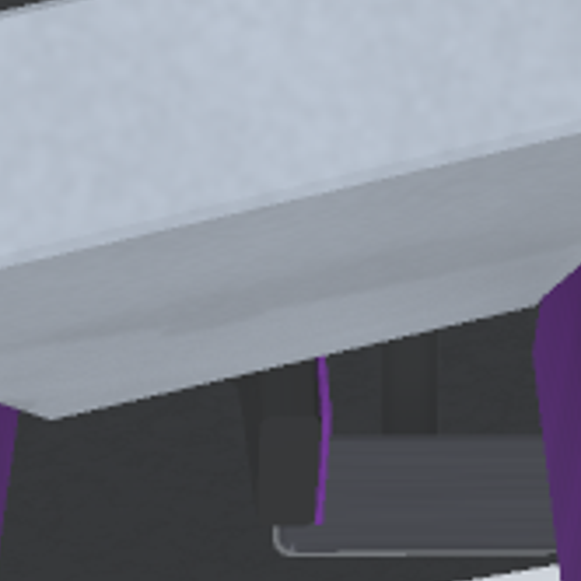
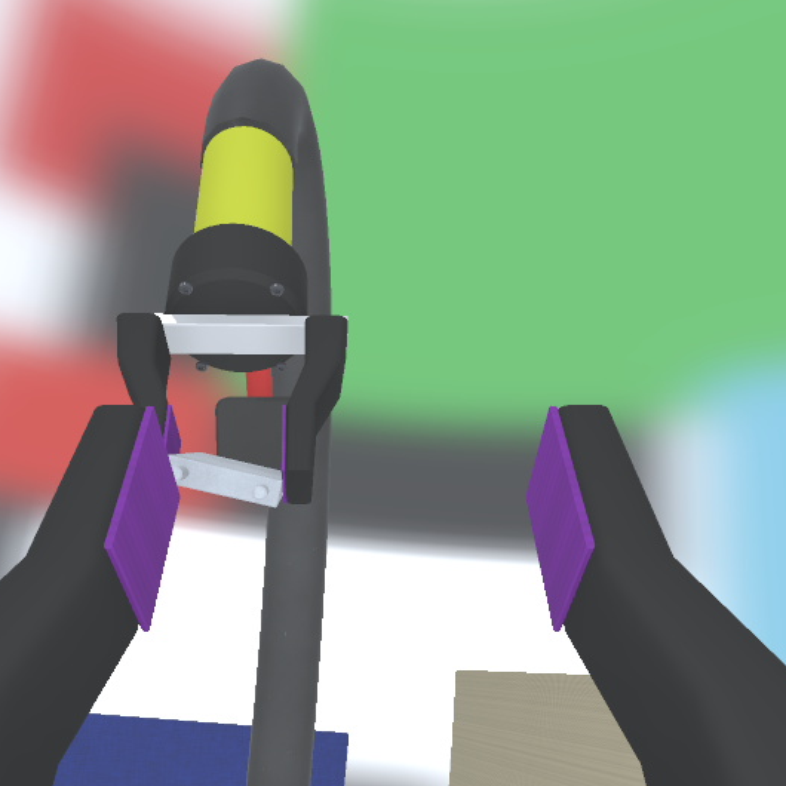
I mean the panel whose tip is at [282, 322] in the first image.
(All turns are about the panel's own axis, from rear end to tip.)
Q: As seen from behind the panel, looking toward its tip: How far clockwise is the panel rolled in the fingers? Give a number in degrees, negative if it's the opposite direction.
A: -13

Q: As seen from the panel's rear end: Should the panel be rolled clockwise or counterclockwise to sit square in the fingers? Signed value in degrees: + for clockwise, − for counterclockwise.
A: +13

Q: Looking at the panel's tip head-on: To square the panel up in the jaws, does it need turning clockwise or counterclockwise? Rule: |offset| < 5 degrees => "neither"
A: Counterclockwise

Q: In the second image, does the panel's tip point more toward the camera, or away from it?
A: Toward

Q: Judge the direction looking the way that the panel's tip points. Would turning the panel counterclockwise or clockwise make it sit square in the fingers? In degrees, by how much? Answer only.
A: Clockwise, 13 degrees
